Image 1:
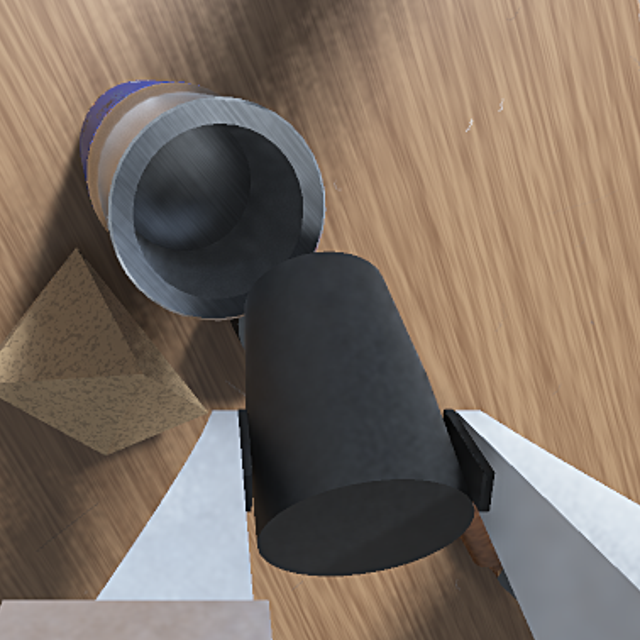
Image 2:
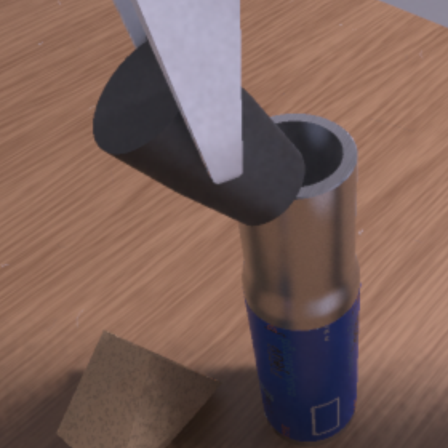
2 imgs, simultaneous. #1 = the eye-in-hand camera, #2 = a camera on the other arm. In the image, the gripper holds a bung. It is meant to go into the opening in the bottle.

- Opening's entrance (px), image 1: [219, 214]
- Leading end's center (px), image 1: [314, 302]
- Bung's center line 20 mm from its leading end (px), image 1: [339, 417]
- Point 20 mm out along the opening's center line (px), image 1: [248, 239]
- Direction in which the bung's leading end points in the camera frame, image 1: [-0.10, -0.81, 0.57]
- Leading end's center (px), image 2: [266, 183]
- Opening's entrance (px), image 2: [292, 152]
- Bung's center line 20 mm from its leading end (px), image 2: [205, 137]
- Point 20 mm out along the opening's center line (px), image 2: [288, 84]
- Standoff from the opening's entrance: 5.9 mm
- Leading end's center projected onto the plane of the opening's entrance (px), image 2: [268, 202]
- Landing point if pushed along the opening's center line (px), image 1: [303, 292]

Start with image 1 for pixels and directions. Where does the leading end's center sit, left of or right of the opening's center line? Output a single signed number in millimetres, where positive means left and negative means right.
-13.0

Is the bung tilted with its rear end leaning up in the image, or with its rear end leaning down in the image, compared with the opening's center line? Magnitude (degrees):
Down, 34 deg

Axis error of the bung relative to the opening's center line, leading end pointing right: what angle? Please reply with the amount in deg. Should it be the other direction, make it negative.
3

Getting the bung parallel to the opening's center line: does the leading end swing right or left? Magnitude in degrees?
Left, 3 deg

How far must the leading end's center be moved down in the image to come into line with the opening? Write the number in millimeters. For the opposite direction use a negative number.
-12.0

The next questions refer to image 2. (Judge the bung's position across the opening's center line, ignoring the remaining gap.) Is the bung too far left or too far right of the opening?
left
